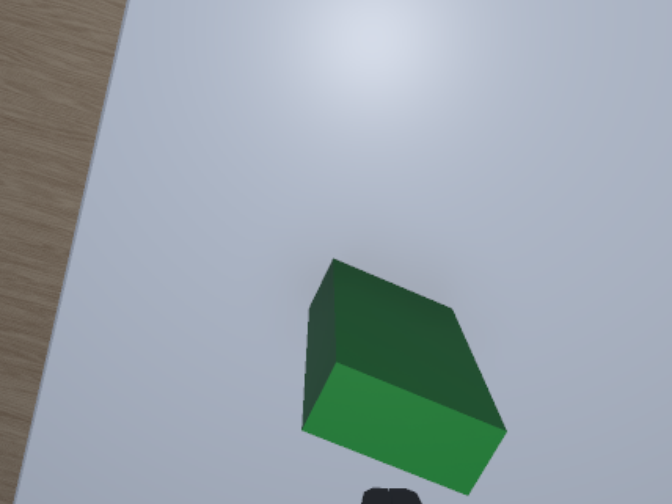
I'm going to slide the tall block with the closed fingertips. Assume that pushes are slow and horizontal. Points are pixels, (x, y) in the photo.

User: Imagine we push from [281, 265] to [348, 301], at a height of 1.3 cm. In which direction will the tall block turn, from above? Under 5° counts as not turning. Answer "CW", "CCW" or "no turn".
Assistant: no turn
